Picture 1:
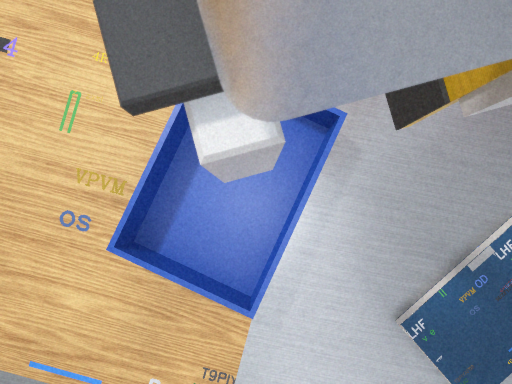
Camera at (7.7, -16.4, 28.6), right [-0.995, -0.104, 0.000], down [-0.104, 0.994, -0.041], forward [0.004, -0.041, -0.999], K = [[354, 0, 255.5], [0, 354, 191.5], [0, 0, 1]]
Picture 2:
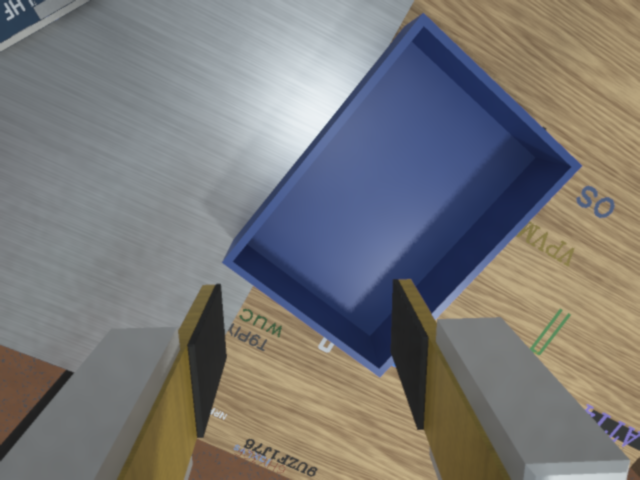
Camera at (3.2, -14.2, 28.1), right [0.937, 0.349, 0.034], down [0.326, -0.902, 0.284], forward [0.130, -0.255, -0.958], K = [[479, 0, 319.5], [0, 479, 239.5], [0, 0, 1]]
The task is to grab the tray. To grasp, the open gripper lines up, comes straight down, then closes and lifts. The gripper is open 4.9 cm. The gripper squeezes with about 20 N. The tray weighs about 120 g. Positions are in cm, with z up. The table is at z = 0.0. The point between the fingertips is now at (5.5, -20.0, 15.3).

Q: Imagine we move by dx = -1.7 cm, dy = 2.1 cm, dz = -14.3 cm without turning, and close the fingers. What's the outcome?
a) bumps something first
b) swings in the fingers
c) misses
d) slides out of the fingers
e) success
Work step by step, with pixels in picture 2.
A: Open fingertips: (247, 166) and (334, 164)
Their height above the table: 1.0 cm
Way in: clear.
The fingers overlap it by 3.3 cm from their tips.
Width at the pads: 2.3 cm
Once gripped, the pads press on it head-on.
Weight: about 120 g
Center of mass: (389, 203), 5.6 cm horizontally from the middle of where it's gripped
The pads can hold that.
Answer: e

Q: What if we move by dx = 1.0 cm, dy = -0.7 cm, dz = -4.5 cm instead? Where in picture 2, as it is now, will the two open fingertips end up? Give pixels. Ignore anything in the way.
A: (261, 292) and (387, 288)

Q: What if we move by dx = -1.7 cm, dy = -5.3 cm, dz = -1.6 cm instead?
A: (139, 418) and (280, 413)

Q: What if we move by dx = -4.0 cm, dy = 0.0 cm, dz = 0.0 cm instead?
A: (86, 277) and (261, 273)

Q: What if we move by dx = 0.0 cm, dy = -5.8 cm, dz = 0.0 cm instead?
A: (170, 476) and (322, 470)
